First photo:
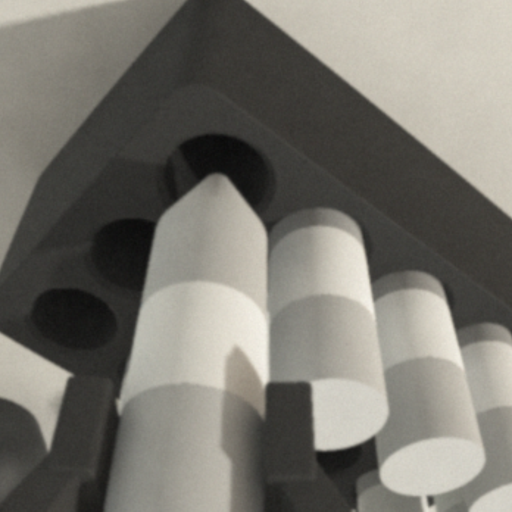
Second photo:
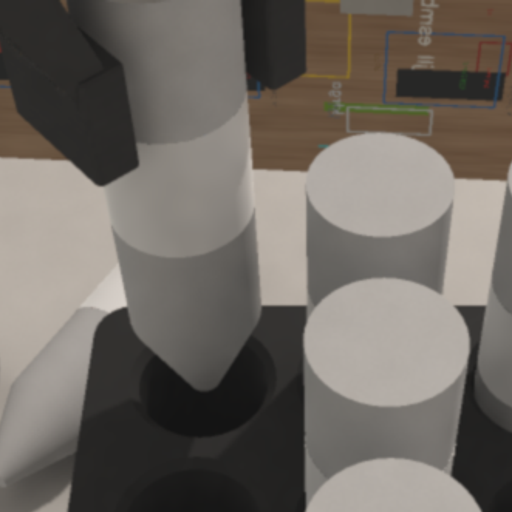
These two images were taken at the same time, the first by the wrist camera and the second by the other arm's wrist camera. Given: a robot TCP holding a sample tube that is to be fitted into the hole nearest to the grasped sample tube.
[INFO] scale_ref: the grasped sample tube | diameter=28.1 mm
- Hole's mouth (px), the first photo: [215, 182]
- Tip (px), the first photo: [217, 184]
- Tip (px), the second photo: [205, 378]
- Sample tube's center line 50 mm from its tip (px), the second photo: [184, 225]
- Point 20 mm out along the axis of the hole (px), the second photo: [196, 323]
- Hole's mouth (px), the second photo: [202, 379]
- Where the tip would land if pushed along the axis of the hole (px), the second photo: [205, 379]
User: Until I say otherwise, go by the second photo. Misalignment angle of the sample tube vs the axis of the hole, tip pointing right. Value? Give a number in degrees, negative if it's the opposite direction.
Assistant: 0
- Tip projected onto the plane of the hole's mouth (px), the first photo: [217, 184]
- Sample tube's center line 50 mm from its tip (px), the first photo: [204, 310]
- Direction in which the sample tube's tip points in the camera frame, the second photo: [0.02, 0.62, 0.79]
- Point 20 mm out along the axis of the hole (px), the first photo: [211, 227]
